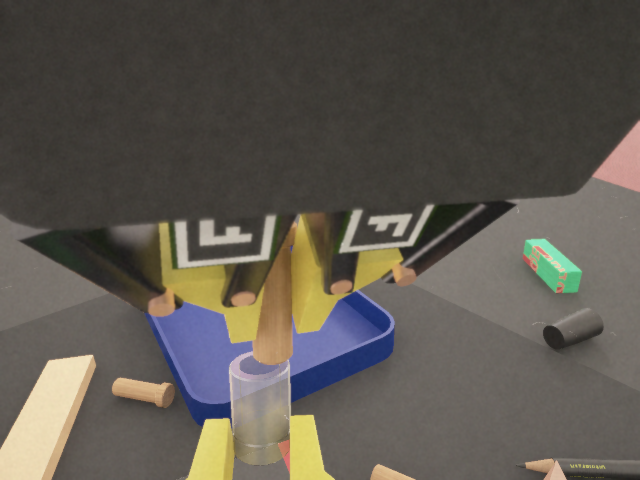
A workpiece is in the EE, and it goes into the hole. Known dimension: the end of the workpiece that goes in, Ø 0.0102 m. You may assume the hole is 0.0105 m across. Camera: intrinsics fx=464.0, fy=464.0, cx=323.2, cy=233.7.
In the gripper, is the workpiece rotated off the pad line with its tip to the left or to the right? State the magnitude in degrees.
0°

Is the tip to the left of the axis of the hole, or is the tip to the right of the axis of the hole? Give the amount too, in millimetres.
3.5 mm right
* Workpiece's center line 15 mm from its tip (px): (271, 302)
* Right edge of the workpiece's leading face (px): (289, 355)
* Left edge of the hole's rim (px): (238, 365)
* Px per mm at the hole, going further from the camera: 2.0
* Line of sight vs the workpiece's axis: 62°
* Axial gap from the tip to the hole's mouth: 1.6 mm
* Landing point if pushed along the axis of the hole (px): (273, 362)
